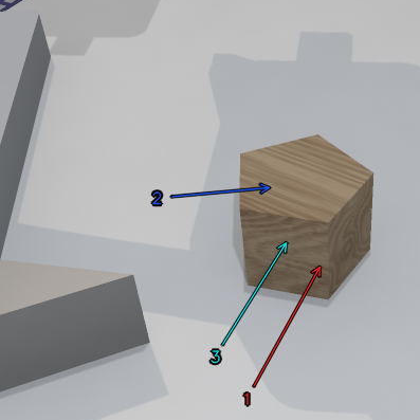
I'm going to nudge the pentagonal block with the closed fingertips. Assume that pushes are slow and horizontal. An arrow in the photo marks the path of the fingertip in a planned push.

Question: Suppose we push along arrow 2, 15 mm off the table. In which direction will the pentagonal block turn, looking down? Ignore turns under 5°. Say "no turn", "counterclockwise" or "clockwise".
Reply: clockwise
